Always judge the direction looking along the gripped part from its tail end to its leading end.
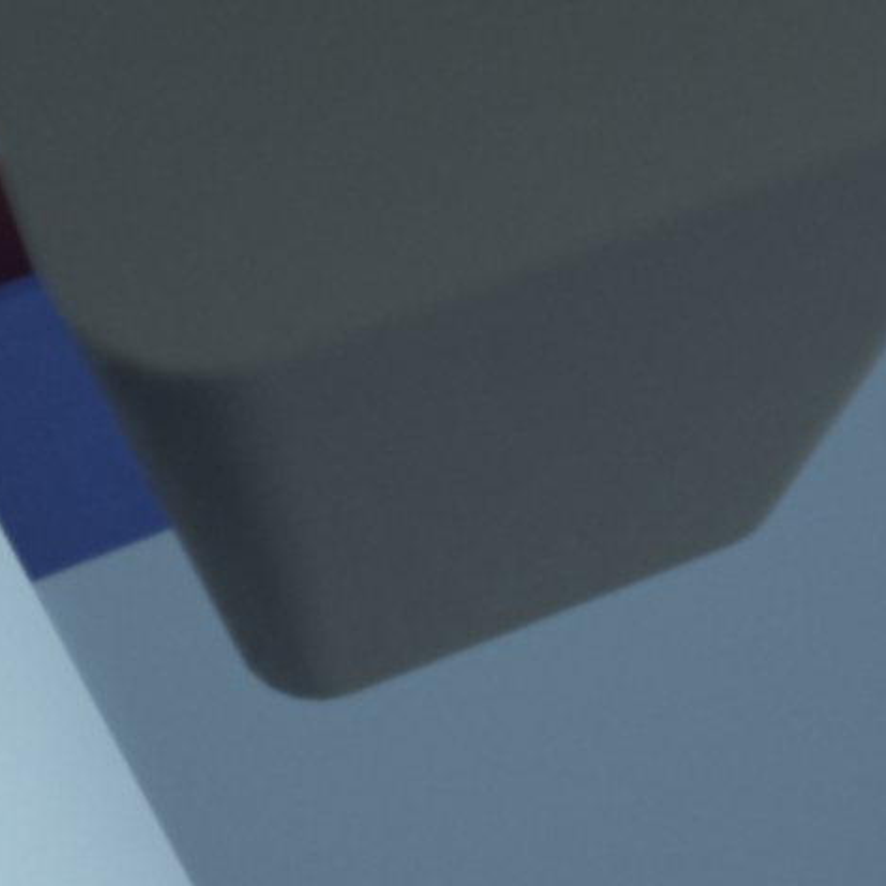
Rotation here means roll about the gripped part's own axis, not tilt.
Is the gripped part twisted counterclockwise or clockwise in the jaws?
counterclockwise

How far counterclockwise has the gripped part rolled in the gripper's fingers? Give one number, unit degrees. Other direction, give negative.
21.8

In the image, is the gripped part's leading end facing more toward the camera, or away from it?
away
